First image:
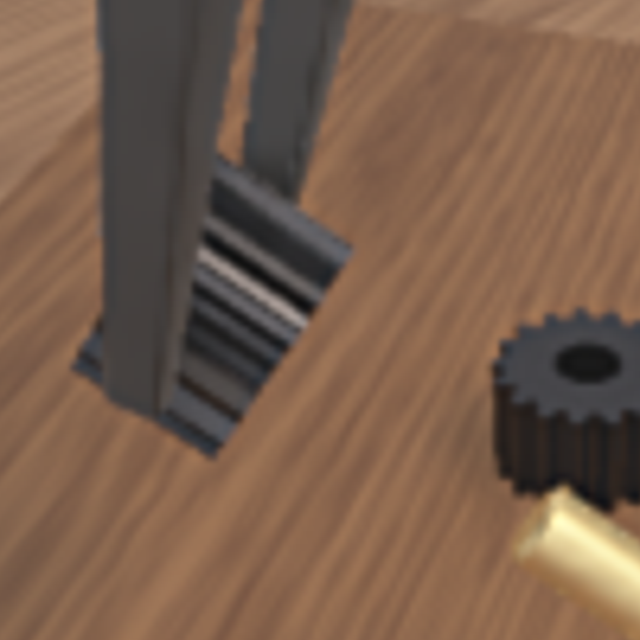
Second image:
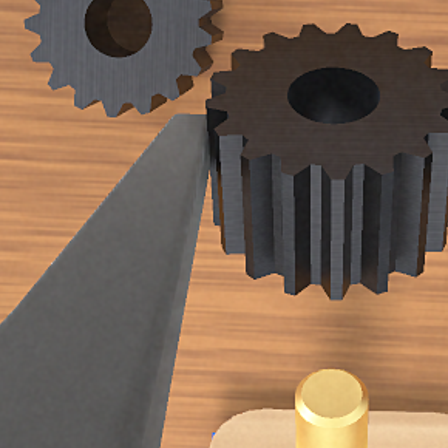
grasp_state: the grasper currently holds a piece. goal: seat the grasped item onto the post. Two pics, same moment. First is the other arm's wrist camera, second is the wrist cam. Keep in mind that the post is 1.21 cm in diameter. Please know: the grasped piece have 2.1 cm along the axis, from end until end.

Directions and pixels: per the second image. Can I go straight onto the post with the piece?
Yes. It's lined up and straight, so guide it straight on.
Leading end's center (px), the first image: [283, 355]
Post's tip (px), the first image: [532, 522]
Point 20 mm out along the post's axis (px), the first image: [411, 440]
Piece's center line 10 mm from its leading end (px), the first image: [218, 311]
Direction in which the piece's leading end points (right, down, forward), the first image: [0.81, 0.54, 0.24]
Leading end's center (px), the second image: [332, 211]
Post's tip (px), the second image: [331, 393]
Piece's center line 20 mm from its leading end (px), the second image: [333, 101]
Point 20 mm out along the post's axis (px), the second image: [332, 309]
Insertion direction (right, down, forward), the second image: [0.01, 0.80, 0.60]
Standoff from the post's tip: 40.3 mm
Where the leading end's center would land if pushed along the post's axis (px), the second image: [331, 393]
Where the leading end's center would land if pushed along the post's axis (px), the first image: [532, 522]
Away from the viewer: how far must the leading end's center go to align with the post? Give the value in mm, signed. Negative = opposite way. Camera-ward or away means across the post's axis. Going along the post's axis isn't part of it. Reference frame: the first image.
0.0
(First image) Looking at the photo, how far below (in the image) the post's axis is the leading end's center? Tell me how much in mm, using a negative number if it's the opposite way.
0.0
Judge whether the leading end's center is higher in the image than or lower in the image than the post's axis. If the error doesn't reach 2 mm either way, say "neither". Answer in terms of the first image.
neither
